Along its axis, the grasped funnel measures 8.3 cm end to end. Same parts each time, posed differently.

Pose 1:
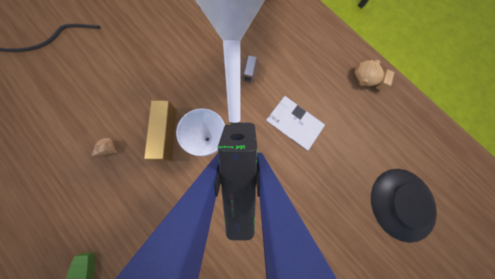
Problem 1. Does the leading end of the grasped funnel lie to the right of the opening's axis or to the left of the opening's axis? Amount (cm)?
Left, 0.1 cm

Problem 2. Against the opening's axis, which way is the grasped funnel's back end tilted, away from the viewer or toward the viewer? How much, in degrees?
0.0°

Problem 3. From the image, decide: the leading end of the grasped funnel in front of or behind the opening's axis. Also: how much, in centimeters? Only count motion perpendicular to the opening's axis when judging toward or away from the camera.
In front, 0.4 cm
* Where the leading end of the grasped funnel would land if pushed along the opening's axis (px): (235, 139)

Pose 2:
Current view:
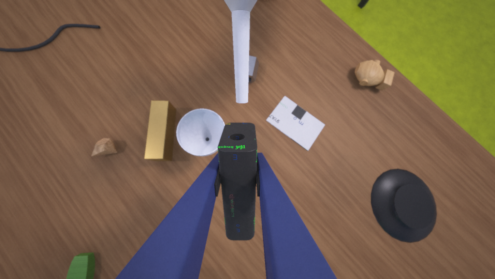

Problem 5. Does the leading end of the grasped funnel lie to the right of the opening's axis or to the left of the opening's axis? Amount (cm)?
Right, 0.3 cm

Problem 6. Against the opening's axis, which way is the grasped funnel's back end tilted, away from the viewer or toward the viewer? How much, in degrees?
0.0°

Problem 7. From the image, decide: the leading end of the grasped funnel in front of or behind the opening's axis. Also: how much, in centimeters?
In front, 0.4 cm
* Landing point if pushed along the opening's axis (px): (242, 139)

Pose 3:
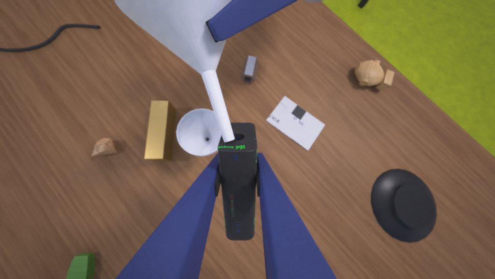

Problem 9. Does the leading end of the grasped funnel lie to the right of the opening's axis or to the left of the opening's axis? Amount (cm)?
Left, 0.4 cm

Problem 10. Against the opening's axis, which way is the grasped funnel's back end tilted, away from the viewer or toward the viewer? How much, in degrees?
Away, 19.6°

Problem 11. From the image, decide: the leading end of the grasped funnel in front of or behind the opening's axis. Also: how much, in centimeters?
In front, 0.7 cm
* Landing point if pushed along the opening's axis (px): (229, 142)

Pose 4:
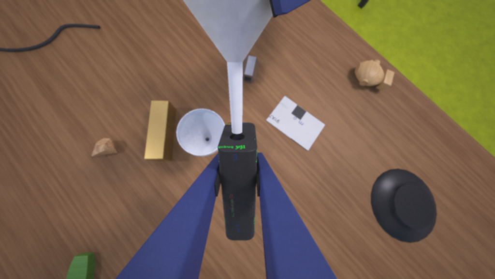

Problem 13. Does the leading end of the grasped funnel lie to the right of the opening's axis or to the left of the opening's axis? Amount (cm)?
0.0 cm

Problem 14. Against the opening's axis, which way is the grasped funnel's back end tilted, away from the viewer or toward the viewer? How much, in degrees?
0.0°

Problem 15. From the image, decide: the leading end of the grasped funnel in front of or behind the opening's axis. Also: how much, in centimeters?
0.0 cm
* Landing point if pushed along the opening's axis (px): (237, 136)

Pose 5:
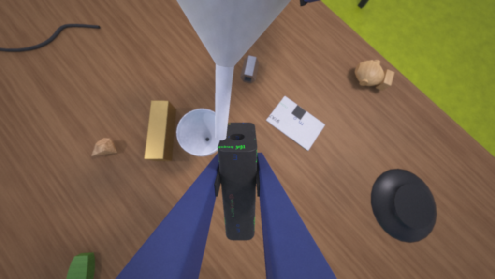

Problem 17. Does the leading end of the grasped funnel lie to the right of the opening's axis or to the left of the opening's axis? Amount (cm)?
Left, 0.9 cm

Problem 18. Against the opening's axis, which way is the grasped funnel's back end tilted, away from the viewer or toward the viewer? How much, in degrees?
Toward, 9.4°

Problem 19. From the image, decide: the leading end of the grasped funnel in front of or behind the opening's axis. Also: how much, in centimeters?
In front, 0.6 cm
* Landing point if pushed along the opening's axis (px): (221, 142)

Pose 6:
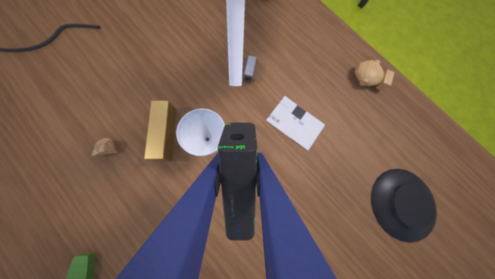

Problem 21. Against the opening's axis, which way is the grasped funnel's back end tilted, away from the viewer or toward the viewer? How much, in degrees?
Toward, 2.2°

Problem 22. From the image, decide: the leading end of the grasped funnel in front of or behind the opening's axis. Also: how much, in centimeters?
In front, 0.4 cm
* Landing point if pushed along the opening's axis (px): (237, 139)

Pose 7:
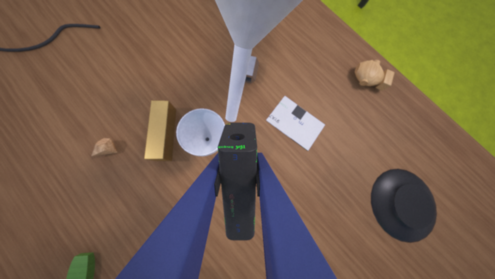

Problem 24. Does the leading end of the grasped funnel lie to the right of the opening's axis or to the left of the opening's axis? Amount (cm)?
Left, 0.3 cm

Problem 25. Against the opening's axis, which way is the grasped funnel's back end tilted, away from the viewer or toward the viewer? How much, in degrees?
Toward, 15.7°

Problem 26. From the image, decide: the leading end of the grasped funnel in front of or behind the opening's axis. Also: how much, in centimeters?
0.0 cm
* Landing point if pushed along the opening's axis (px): (231, 137)
